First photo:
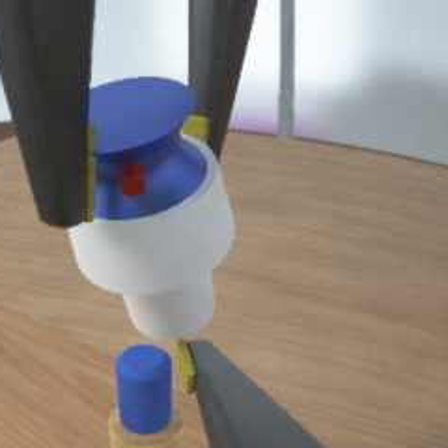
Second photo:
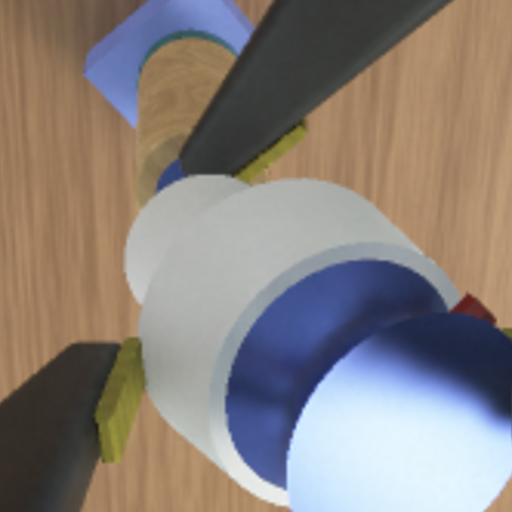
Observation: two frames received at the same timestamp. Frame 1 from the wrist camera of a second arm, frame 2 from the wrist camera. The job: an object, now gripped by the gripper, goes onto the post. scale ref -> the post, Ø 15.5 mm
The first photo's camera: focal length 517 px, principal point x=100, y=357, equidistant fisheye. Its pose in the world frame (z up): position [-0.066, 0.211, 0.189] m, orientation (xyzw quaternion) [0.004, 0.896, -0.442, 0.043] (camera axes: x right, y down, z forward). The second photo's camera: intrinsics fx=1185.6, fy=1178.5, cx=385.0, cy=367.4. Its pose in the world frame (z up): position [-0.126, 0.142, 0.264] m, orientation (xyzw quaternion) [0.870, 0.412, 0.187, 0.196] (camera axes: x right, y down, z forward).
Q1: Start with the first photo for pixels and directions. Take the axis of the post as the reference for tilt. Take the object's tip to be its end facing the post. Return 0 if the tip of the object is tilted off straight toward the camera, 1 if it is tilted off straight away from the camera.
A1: 1

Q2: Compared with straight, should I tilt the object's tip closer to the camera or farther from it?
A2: Closer to the camera.

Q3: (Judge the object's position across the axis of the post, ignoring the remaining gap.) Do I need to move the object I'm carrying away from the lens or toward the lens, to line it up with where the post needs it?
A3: I need to move it away from the lens.

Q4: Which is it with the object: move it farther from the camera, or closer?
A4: Move it farther from the camera, 4.2 mm.

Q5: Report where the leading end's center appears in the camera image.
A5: x=172, y=306

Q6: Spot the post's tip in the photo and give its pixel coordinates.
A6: x=143, y=356

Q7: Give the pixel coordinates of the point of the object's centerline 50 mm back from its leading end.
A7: x=123, y=129

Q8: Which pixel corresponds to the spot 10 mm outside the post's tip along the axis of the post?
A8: x=142, y=325

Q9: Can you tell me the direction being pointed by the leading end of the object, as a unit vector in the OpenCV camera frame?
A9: [0.27, 0.56, 0.79]

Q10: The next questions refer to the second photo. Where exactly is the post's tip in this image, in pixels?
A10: x=208, y=254

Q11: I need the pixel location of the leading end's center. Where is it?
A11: x=202, y=251

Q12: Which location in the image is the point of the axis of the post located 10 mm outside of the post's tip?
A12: x=211, y=283

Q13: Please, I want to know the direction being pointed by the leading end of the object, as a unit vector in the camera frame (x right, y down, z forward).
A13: [-0.49, -0.41, 0.77]

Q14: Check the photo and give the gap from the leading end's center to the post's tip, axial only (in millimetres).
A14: 18.4 mm

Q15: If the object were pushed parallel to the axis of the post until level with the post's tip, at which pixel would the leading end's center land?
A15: x=198, y=199

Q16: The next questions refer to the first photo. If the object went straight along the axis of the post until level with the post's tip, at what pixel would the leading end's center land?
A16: x=172, y=365
